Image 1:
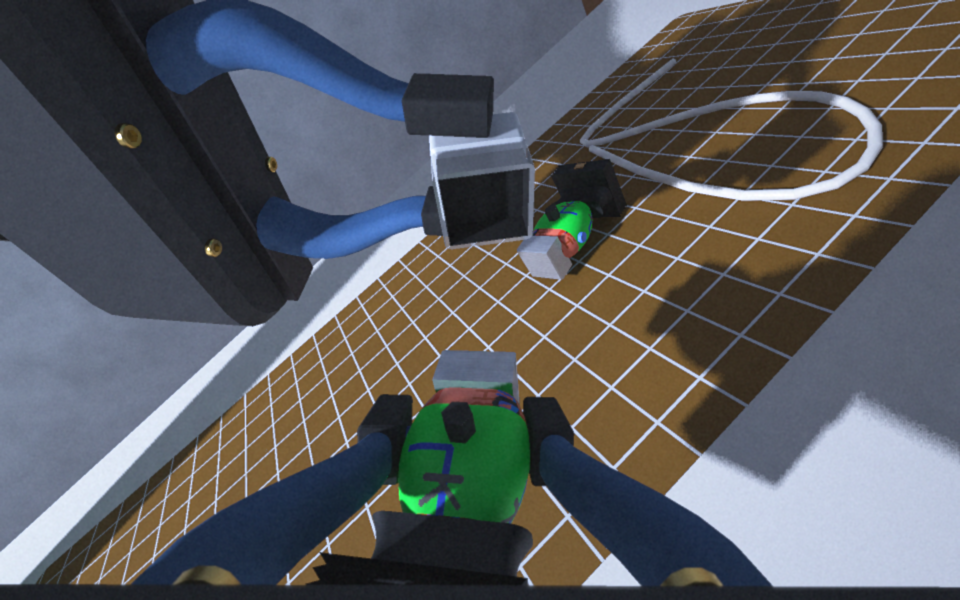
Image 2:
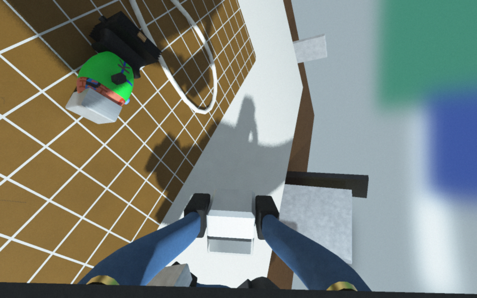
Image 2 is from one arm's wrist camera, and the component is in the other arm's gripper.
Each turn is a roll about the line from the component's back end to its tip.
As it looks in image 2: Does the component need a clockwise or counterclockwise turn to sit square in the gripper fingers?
Counterclockwise
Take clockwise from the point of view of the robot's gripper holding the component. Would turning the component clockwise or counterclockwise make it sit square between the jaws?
Clockwise
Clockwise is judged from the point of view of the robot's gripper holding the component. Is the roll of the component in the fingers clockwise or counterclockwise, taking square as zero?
Counterclockwise
